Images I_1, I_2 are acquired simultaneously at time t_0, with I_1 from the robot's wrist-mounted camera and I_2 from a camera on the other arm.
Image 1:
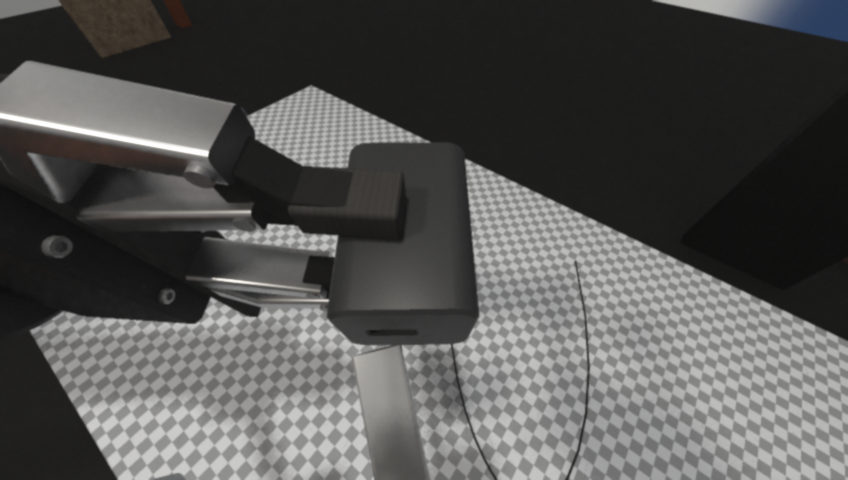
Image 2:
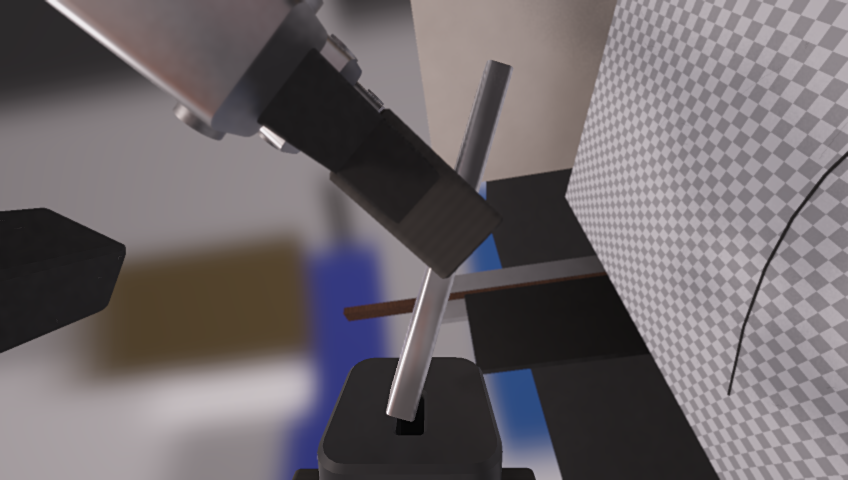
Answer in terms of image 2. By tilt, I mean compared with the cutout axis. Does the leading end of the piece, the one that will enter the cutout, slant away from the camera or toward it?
toward
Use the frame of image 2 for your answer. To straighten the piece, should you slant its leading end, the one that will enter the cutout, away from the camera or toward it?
away
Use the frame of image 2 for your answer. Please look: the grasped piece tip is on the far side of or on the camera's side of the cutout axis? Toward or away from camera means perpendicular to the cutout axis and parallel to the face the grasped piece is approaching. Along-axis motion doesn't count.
Camera's side
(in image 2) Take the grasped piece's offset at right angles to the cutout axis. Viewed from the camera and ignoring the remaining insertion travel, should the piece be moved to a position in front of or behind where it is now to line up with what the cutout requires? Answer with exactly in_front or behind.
behind
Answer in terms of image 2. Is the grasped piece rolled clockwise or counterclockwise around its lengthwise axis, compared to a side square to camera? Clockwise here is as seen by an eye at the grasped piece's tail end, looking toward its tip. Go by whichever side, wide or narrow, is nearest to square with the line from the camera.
Counterclockwise
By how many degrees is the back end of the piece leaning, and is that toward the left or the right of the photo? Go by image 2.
17°, toward the right.
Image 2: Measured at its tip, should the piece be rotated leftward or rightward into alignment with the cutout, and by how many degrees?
Rightward, 17°
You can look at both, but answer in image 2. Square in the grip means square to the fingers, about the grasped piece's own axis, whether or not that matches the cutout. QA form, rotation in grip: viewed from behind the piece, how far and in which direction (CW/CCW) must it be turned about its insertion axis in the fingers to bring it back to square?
2° CCW
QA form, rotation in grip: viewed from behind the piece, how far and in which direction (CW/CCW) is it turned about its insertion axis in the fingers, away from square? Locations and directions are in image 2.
2° CW
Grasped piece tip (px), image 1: (377, 350)
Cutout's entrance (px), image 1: (392, 332)
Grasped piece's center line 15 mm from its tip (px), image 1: (390, 416)
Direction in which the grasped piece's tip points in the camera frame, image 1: [-0.24, -0.95, 0.20]
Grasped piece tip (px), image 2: (401, 402)
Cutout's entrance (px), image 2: (411, 410)
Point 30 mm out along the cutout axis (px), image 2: (408, 270)
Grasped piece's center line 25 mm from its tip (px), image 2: (437, 277)
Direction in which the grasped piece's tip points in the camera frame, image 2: [-0.28, 0.96, -0.04]
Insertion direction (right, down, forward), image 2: [0.00, 0.98, 0.20]
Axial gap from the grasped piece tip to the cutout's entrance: 4 mm
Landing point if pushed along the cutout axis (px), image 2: (402, 422)
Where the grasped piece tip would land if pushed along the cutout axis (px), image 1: (378, 331)
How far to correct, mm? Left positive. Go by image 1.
-3 mm
